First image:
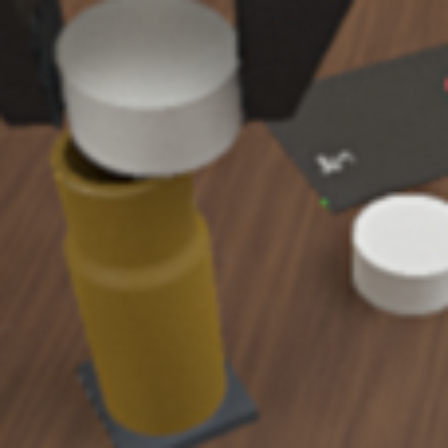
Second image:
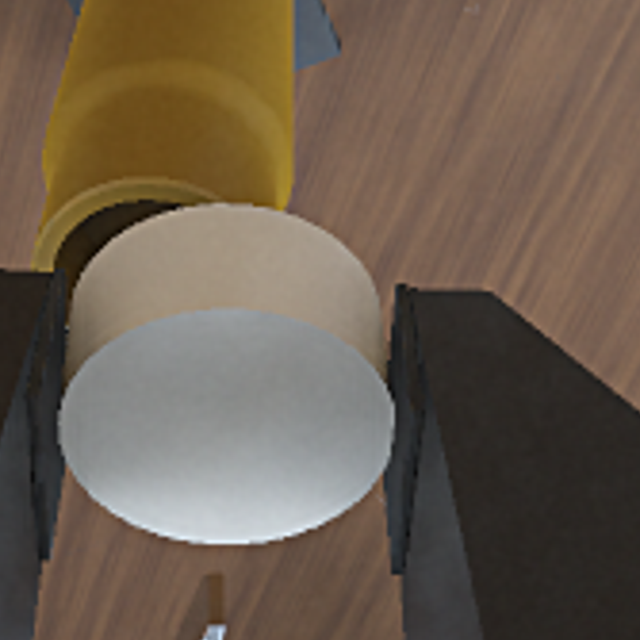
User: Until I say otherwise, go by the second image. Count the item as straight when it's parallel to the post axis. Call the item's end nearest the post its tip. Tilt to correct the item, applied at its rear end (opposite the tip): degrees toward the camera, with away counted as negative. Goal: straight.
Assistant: 5°
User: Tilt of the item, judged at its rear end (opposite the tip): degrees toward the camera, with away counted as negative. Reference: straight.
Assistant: -5°
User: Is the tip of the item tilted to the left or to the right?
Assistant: The tip is tilted to the left.
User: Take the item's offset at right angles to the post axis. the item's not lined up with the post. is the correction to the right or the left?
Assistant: to the left
